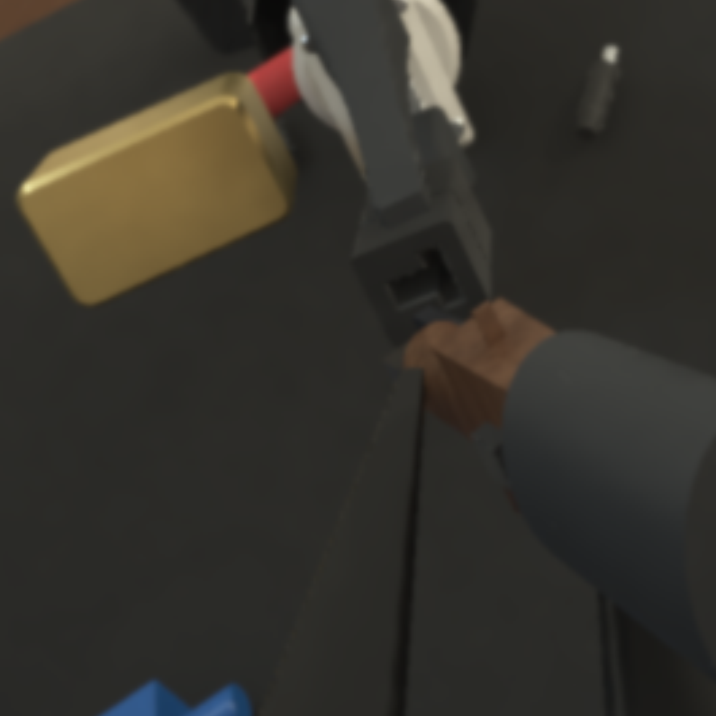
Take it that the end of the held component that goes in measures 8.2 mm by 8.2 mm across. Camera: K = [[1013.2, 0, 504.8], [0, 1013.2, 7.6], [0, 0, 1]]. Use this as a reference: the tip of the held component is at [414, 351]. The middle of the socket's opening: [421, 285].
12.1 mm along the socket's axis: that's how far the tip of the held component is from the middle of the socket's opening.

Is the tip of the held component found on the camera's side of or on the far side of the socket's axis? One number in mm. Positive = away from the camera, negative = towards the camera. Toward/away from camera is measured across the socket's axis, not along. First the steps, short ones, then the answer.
Leading end at [414, 351], socket at [421, 285]
Gap along the axis ≈ 12.1 mm
Pushed straight in, it lands at [420, 301]
Its miss has a component of 16.4 px away from the camera
Scale that way ≈ 6.68 px/mm
Offset = 16.4 / 6.68 = 2.5 mm
=> 2.5
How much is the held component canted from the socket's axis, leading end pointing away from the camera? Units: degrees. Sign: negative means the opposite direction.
22
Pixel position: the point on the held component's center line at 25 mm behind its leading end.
[506, 403]
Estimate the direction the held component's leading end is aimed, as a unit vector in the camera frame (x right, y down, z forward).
[-0.45, 0.09, 0.89]
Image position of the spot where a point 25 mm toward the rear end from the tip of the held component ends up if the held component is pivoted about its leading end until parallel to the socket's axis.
[399, 492]
